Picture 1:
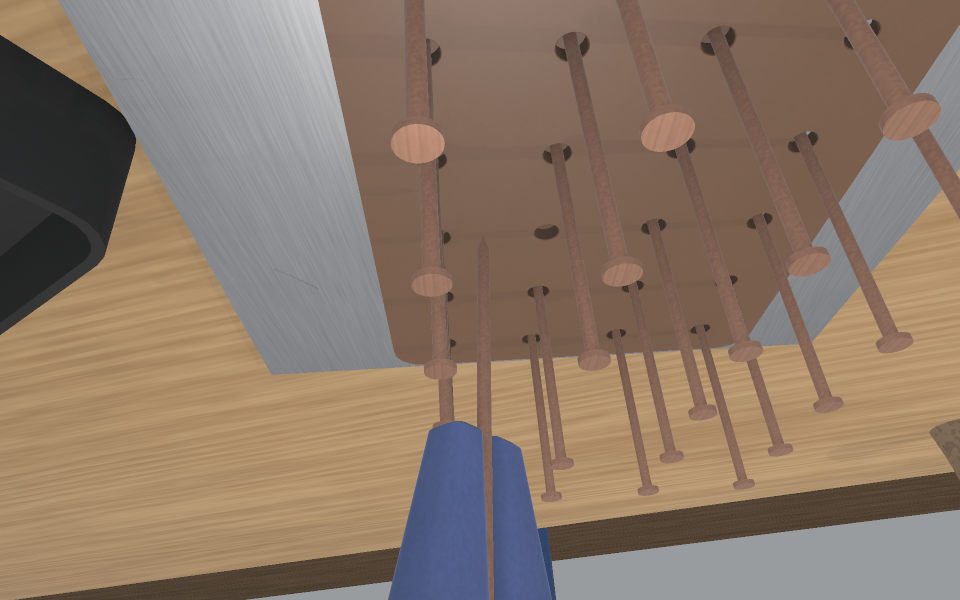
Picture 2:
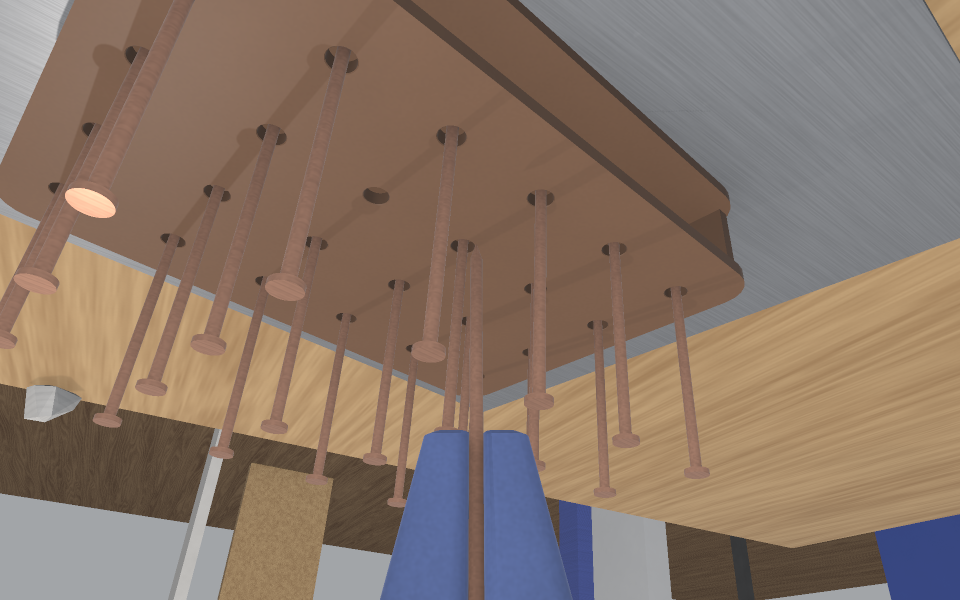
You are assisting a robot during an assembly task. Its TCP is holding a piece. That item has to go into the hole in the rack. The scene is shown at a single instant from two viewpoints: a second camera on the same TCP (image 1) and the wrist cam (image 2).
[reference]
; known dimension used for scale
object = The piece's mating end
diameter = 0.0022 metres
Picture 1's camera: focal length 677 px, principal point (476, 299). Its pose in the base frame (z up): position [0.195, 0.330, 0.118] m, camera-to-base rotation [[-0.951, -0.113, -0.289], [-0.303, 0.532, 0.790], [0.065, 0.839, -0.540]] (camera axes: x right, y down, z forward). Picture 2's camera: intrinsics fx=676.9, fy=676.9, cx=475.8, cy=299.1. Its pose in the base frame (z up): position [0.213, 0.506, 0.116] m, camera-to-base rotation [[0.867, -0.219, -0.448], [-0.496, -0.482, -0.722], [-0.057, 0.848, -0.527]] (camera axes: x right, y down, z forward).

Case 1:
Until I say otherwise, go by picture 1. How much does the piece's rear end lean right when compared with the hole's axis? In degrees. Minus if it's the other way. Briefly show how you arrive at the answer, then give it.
Tip at (483, 235)
30 mm back along its center line: (484, 384)
If it were straight, that would be at (496, 385)
The difference has a component of 11.8 px left
At about 6.35 px/mm, that's 11.8 / 6.35 = 1.9 mm
Its rear end leans asin(1.9 / 30) = 4° that way, so its tip points right
=> -4
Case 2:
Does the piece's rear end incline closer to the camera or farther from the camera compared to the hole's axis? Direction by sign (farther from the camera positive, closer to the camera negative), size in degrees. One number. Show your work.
Tip at (483, 235)
30 mm back along its center line: (484, 384)
If it were straight, that would be at (496, 385)
The difference has a component of 2.2 px closer to the camera
At about 2.79 px/mm, that's 2.2 / 2.79 = 0.8 mm
Its rear end leans asin(0.8 / 30) = 2° that way, so its tip points farther from the camera
=> -2
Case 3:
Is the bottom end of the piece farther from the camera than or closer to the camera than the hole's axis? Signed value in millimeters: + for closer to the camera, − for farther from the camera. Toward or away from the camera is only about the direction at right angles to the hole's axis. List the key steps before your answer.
Picture 1: tip at (483, 235), hole at (546, 232)
Picture 2: tip at (476, 245), hole at (376, 196)
Let g be the gap along the axis, d the offset away from picture 1's camera, and s the offset to the right in picture 1
s ≈ -12.3 mm
In picture 1 it looks -1.3 mm out along the axis: 0.79 g + 0.61 d + 0.03 s = -1.3
In picture 2 it looks 19.5 mm across the axis (right is positive): -0.93 d - 0.37 s = 19.5
Solving: g = 11.2 mm, d = -16.1 mm
=> 16.1
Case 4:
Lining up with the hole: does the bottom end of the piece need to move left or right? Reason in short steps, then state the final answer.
Tip at (483, 235), hole at (546, 232)
Gap along the axis ≈ 11.2 mm
Pushed straight in, it lands at (478, 189)
Its miss has a component of 61.7 px left
Scale that way ≈ 5.02 px/mm
Offset = 61.7 / 5.02 = 12.3 mm
=> Right
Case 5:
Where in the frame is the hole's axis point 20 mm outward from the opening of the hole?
(559, 313)
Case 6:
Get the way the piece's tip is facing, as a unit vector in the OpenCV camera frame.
[0.00, -0.83, 0.56]
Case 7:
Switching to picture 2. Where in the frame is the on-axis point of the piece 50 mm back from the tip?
(476, 518)
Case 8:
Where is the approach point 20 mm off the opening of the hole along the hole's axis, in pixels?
(361, 281)
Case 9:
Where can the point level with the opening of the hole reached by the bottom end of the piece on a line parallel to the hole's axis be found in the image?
(479, 198)
